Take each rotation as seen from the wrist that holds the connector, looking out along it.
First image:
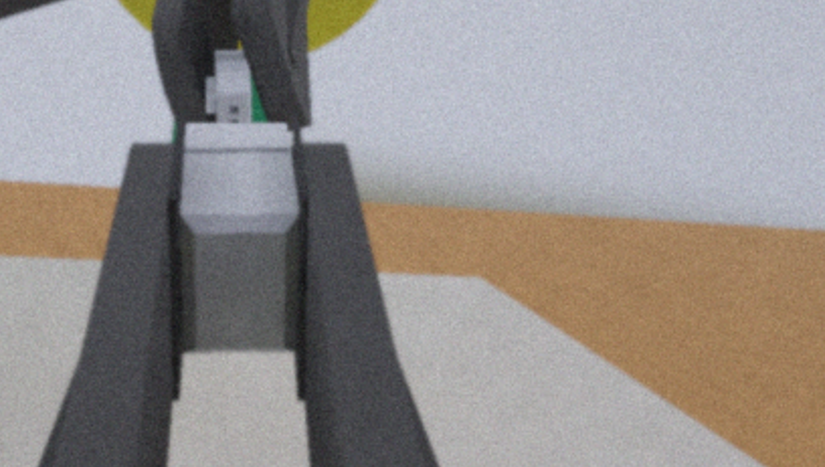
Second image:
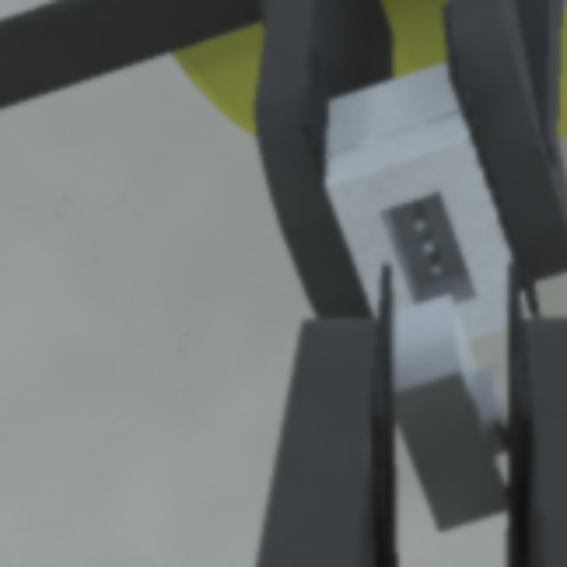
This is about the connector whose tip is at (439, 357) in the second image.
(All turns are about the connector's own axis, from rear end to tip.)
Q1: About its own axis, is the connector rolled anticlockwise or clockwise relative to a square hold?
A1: anticlockwise
